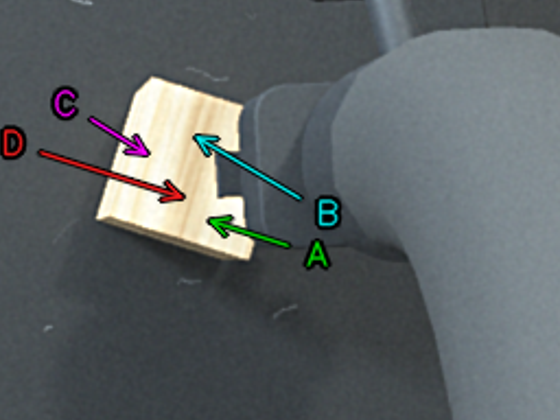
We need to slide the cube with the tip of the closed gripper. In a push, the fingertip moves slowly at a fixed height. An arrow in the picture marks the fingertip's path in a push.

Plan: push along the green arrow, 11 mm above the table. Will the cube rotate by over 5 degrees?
Yes.

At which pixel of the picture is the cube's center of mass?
(189, 172)

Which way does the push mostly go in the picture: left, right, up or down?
left

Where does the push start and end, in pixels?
From (288, 245) to (211, 221)
